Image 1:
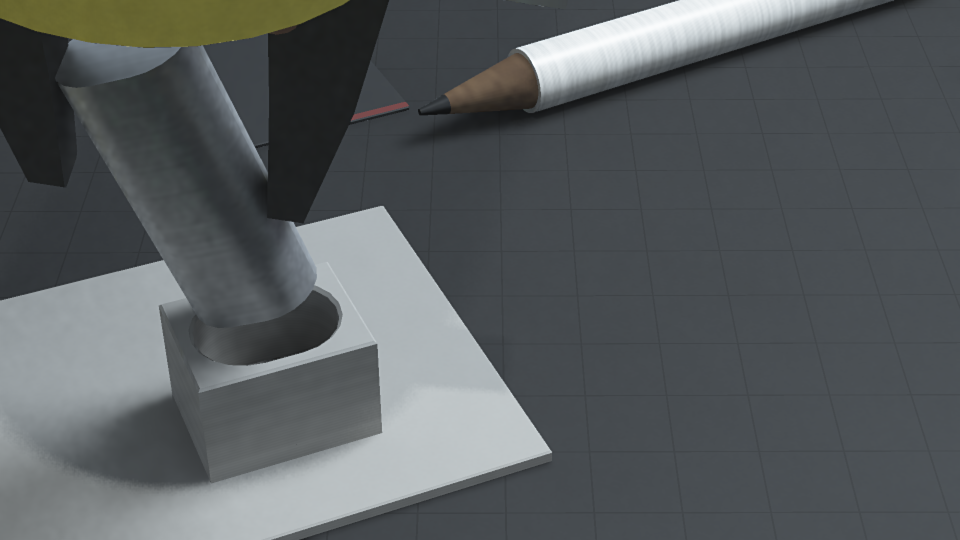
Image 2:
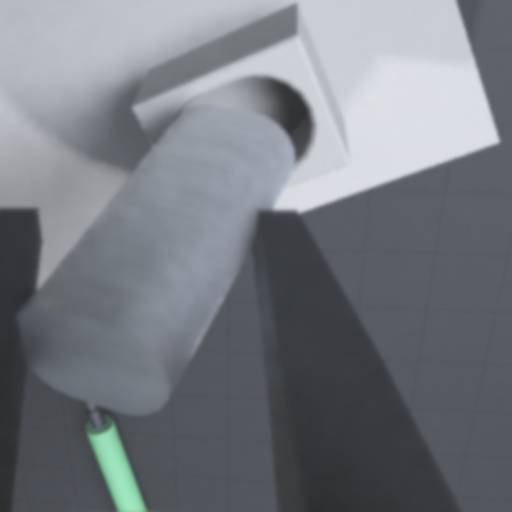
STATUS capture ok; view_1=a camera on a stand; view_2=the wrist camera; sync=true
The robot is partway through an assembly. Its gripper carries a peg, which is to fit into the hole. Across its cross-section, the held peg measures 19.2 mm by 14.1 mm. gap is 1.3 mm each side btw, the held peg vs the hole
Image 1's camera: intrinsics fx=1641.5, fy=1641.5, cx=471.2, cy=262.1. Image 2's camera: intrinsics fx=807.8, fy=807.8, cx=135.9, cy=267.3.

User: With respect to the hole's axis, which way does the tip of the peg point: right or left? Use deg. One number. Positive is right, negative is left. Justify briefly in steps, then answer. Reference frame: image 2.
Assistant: Tip at (231, 150)
30 mm back along its center line: (148, 274)
If it were straight, that would be at (215, 256)
The difference has a component of 66.3 px left
At about 8.36 px/mm, that's 66.3 / 8.36 = 7.9 mm
Its tail end leans asin(7.9 / 30) = 15° that way, so its tip points right
Final answer: 15
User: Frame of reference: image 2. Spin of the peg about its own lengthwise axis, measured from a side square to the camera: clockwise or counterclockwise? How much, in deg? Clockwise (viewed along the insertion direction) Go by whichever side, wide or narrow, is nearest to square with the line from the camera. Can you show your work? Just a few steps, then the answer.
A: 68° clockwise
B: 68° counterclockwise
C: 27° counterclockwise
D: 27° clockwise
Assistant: Across its tip, its midline runs from (172, 138) to (293, 162)
Square to the camera, that would run from (178, 114) to (284, 186)
So it's rolled about 27° counterclockwise
Final answer: C
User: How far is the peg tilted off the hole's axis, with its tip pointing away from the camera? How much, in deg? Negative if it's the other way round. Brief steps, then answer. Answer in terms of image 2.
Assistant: Tip at (231, 150)
30 mm back along its center line: (148, 274)
If it were straight, that would be at (215, 256)
The difference has a component of 32.7 px away from the camera
At about 7.02 px/mm, that's 32.7 / 7.02 = 4.7 mm
Its tail end leans asin(4.7 / 30) = 9° that way, so its tip points towards the camera
Final answer: -9
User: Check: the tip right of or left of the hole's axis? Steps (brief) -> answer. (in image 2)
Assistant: Tip at (231, 150), hole at (240, 136)
Gap along the axis ≈ 5.9 mm
Pushed straight in, it lands at (233, 134)
Its miss has a component of 7.3 px left
Scale that way ≈ 6.54 px/mm
Offset = 7.3 / 6.54 = 1.1 mm
Final answer: Left
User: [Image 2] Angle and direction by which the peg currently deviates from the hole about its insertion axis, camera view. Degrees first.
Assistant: 27° clockwise
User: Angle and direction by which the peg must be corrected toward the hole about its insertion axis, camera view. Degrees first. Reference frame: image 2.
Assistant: 27° counterclockwise
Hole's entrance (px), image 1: (266, 322)
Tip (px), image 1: (255, 289)
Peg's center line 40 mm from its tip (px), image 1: (140, 82)
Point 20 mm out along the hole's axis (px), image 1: (254, 212)
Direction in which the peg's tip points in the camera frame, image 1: [0.29, 0.69, 0.67]
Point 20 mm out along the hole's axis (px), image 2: (233, 197)
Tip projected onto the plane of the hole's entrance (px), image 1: (259, 320)
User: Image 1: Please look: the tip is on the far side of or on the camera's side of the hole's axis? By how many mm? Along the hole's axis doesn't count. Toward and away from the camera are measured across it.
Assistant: Far side, 0.6 mm
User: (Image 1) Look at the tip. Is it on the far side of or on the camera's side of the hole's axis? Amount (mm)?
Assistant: Far side, 0.6 mm
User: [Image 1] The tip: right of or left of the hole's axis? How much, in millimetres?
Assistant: Left, 1.0 mm
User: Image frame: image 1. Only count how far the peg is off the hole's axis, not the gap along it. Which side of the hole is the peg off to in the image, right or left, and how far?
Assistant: Left, 1.0 mm
